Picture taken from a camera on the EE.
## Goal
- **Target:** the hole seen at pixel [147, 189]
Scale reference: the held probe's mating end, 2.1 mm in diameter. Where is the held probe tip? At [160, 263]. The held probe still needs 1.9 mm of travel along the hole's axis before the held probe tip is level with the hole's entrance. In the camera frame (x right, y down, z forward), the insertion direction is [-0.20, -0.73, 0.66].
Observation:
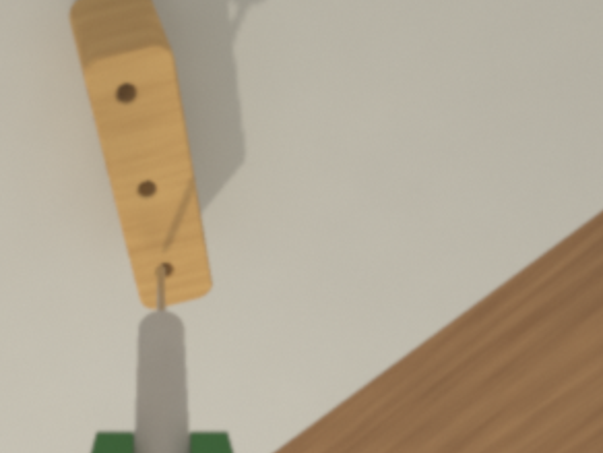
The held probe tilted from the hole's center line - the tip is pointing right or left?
Right

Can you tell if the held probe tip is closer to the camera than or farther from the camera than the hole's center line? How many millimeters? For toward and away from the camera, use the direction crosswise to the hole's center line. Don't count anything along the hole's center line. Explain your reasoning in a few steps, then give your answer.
Tip at [160, 263], hole at [147, 189]
Gap along the axis ≈ 1.9 mm
Pushed straight in, it lands at [159, 259]
Its miss has a component of 69.9 px farther from the camera
Scale that way ≈ 3.45 px/mm
Offset = 69.9 / 3.45 = 20.3 mm
=> Farther, 20.3 mm

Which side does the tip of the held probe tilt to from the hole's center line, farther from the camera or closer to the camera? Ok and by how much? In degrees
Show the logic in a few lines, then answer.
If it were straight, the held probe would be seen about 40° from end-on
It's seen about 26° from end-on
Its back end leans 40 - 26 = 14° closer to the camera, so its tip points farther from the camera
=> Farther, 14°

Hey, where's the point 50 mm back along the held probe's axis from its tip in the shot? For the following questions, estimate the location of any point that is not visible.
[161, 375]

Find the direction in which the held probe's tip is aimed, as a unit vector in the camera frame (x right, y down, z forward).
[-0.02, -0.58, 0.82]

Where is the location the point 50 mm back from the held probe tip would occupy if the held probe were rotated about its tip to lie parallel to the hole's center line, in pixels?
[204, 413]

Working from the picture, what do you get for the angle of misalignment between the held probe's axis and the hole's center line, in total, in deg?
16°
